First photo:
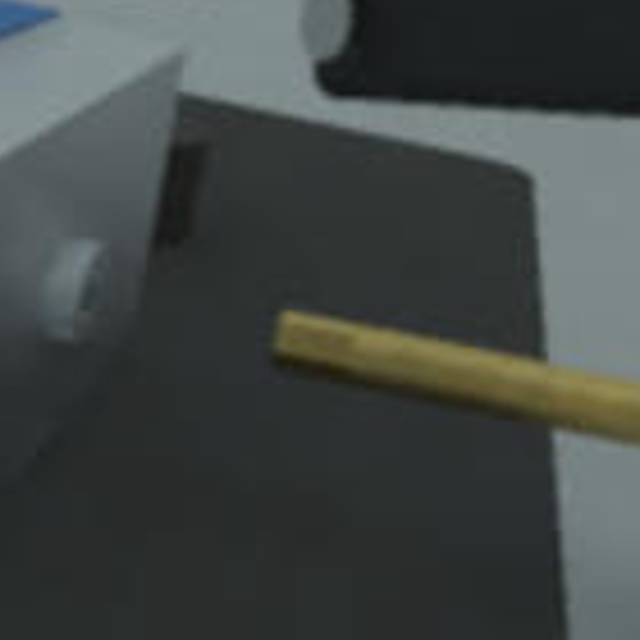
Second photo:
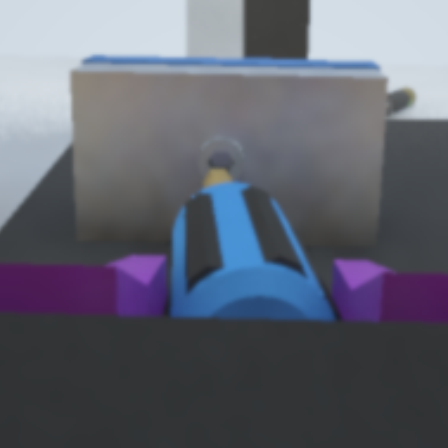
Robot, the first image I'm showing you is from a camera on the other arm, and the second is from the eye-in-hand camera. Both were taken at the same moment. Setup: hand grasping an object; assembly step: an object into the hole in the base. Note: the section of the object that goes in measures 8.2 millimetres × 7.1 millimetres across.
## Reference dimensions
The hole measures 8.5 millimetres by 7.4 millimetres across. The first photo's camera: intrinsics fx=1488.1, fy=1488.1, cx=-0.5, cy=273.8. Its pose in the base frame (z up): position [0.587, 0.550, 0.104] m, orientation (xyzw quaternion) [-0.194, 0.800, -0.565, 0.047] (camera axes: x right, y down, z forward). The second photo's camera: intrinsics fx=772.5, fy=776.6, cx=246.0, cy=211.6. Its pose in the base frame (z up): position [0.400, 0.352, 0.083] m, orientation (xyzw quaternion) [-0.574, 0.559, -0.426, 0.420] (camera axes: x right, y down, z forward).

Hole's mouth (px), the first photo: (92, 294)
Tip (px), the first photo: (276, 339)
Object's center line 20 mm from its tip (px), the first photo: (427, 371)
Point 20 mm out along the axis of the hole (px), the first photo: (229, 332)
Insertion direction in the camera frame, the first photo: [-0.92, -0.26, 0.29]
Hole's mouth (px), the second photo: (221, 162)
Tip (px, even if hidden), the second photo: (217, 181)
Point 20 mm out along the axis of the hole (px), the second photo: (217, 178)
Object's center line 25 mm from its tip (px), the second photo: (222, 202)
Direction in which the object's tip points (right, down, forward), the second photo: [-0.08, -0.25, 0.97]
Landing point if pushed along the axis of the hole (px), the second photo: (221, 160)
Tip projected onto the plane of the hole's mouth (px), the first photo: (93, 288)
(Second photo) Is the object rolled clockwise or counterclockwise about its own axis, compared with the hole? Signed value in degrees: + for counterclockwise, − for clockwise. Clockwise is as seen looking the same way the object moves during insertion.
0
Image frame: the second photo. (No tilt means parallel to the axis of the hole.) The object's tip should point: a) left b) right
b
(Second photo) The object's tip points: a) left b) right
a
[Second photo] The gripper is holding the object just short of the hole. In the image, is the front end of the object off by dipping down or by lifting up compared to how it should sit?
down
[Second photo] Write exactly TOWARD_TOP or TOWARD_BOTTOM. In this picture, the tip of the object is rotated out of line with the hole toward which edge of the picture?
TOWARD_BOTTOM
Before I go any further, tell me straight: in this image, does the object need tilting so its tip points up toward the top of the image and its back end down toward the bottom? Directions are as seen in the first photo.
Yes
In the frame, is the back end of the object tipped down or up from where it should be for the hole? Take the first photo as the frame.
up
